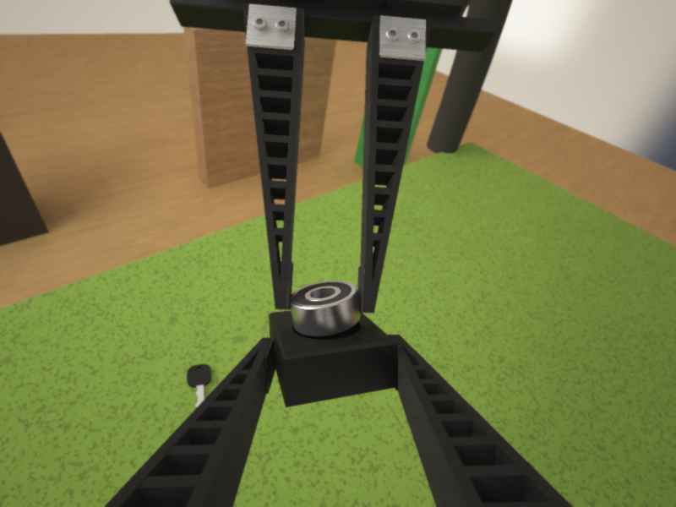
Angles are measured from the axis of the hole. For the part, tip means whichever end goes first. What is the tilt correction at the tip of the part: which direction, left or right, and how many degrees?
Left, 7°

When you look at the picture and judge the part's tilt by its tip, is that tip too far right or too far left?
The tip is too far right.

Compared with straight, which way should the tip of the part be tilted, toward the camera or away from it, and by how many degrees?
Toward the camera, 6°

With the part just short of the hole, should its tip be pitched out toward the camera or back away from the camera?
Out toward the camera

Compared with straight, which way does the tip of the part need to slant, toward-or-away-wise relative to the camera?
Toward the camera
